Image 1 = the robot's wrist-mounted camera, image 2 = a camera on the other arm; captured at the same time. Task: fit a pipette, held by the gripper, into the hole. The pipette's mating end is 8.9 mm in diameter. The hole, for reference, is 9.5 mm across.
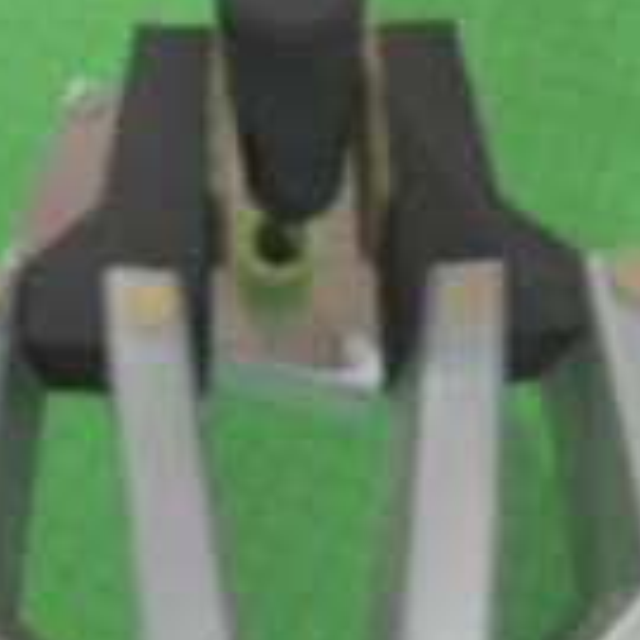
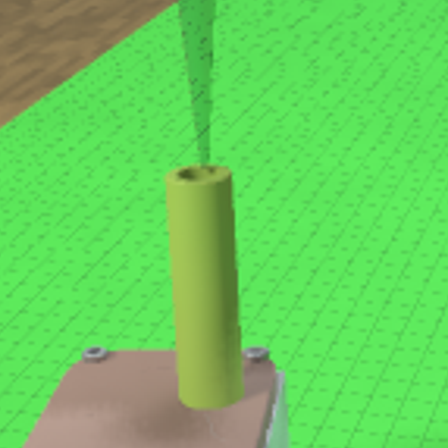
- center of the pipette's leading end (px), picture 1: x=295, y=249
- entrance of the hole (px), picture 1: x=279, y=240
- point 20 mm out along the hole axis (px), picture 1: x=284, y=211
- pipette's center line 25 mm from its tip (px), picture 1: x=294, y=213
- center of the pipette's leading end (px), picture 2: x=204, y=168
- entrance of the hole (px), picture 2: x=198, y=173
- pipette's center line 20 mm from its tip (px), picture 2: x=200, y=79
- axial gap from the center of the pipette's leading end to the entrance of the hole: 0.2 mm
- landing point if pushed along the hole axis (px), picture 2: x=204, y=169
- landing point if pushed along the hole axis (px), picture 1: x=295, y=250

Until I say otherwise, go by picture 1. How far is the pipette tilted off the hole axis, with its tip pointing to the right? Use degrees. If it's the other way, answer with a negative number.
3

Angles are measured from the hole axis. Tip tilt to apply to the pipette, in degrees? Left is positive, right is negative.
+3°

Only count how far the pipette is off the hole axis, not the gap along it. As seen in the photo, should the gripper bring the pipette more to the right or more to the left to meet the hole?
It should bring it more to the left.

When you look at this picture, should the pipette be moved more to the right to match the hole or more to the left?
left

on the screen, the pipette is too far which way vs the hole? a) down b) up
a

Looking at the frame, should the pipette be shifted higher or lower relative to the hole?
Higher

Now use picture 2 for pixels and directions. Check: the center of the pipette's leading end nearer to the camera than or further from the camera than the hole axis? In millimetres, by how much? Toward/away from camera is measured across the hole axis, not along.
further, 2.7 mm
